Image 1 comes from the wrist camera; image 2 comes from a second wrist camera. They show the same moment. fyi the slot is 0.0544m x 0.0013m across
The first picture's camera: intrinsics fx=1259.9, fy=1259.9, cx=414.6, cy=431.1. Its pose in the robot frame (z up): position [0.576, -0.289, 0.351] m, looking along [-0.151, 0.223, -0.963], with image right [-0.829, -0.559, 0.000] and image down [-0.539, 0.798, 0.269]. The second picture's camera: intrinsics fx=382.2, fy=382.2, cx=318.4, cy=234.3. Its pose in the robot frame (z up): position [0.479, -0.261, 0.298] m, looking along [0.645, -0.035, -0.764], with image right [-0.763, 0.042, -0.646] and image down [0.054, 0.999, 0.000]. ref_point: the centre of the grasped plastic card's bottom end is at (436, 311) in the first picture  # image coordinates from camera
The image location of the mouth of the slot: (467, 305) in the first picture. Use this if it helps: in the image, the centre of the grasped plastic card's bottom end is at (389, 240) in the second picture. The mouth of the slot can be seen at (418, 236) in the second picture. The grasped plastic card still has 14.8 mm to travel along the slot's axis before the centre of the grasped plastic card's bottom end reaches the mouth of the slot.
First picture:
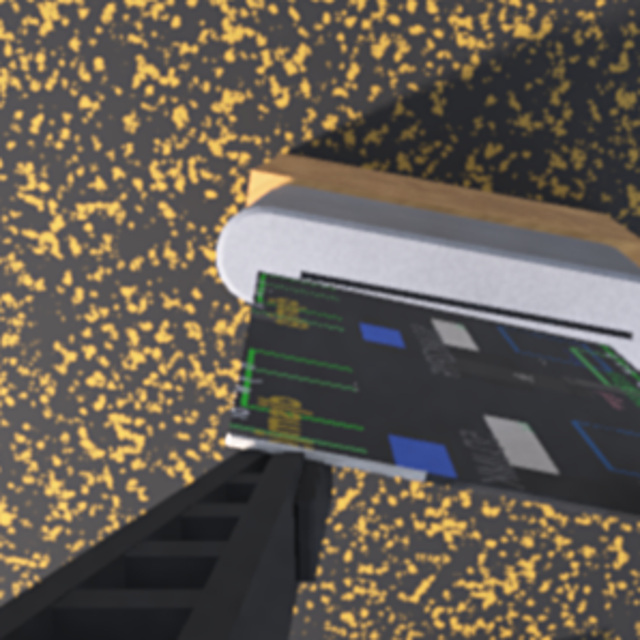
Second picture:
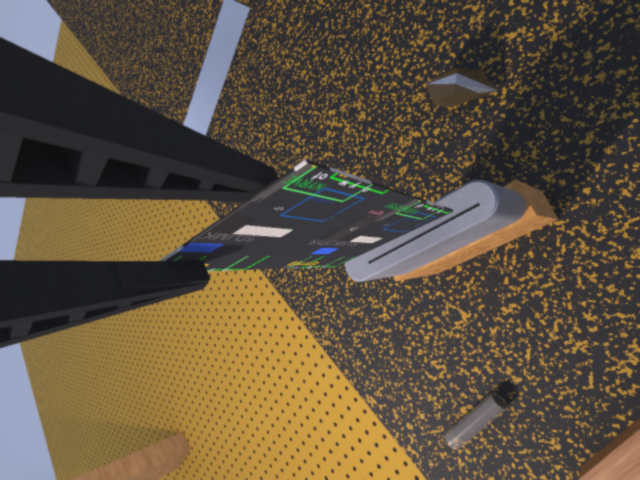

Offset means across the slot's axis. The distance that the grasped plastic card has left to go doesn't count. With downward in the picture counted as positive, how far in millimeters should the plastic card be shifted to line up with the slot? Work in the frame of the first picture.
+1.8 mm

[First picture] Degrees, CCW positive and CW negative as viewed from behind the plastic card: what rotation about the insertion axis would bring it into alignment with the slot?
2.3°

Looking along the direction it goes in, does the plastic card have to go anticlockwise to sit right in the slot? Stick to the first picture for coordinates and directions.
Yes

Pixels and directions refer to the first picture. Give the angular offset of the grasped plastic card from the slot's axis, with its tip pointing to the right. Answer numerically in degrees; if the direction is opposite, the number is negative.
-5.3

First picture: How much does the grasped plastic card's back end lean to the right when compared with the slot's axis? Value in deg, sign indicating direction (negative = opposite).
+5.3

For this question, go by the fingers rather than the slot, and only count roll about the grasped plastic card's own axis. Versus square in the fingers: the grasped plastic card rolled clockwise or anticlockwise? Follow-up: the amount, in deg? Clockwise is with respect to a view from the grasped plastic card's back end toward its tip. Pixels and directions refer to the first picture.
Clockwise, 13.0°

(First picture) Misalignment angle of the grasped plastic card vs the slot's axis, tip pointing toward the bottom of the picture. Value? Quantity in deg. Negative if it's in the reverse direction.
-0.5

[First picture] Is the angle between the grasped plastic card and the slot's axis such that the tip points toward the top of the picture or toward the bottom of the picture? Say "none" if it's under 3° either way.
none

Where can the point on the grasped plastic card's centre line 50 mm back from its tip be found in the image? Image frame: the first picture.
(485, 394)

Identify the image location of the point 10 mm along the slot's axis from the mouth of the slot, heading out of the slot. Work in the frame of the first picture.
(470, 317)

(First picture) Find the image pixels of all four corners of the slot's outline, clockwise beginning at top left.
(307, 271), (627, 331), (625, 339), (305, 279)

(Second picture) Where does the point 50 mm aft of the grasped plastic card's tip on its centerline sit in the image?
(313, 234)

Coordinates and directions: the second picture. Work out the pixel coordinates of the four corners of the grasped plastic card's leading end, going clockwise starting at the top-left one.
(338, 263), (449, 211), (450, 213), (338, 265)

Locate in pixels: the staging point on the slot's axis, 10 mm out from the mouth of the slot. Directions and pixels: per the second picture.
(407, 236)

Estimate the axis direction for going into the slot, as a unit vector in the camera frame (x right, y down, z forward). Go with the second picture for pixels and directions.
[0.65, 0.00, 0.76]

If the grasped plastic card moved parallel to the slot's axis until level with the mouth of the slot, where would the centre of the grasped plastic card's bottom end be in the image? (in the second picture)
(406, 240)

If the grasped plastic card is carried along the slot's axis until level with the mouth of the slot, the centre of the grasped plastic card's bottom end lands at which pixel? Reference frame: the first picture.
(435, 294)

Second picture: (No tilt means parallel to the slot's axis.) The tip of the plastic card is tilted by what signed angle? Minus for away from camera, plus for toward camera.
-4.5°

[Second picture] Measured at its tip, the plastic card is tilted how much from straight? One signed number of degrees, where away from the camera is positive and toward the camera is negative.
+4.5°
